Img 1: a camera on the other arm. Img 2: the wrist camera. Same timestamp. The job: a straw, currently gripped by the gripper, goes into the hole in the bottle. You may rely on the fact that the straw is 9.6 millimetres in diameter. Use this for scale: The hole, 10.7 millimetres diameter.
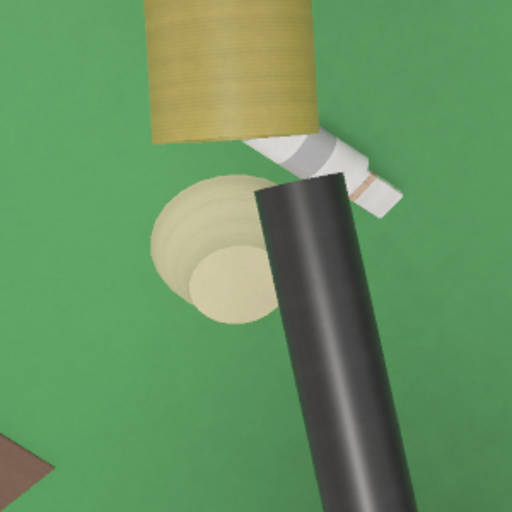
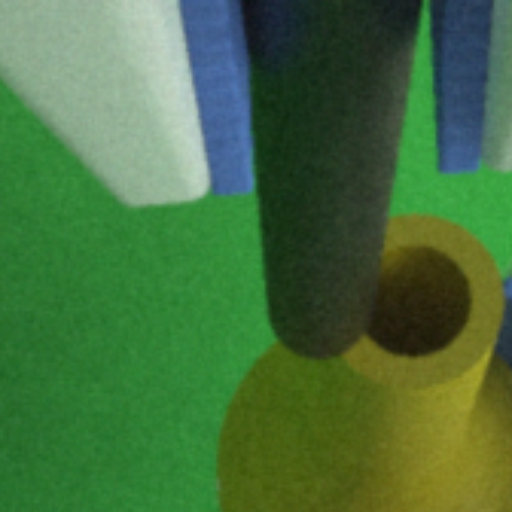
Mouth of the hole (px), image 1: [235, 138]
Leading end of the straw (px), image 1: [298, 181]
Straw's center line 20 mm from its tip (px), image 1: [339, 368]
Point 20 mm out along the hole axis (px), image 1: [246, 337]
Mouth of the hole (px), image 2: [413, 301]
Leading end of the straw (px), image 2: [320, 305]
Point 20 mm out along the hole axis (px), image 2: [434, 207]
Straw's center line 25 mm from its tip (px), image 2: [322, 234]
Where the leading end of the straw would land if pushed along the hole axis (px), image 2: [318, 325]
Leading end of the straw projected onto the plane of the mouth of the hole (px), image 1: [295, 135]
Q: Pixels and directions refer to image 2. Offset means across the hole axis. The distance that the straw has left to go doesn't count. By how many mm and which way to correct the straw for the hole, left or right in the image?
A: 8.3 mm right
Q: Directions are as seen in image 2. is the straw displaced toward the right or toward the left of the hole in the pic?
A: toward the left
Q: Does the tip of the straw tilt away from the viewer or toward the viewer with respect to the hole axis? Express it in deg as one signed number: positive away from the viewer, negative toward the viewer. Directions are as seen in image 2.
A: 9
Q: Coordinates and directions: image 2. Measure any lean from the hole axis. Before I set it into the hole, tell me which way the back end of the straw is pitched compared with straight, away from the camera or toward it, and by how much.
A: Toward the camera by 9°
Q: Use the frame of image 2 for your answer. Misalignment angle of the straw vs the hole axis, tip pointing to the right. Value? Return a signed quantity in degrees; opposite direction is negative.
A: 0
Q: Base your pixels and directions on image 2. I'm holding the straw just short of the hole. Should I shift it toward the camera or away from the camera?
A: I should shift it away from the camera.
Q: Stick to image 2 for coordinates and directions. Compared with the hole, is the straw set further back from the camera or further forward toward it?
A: Further forward
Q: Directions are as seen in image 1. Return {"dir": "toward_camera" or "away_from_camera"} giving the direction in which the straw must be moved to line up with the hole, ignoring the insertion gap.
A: {"dir": "toward_camera"}
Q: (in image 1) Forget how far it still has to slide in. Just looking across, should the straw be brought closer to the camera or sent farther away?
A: closer
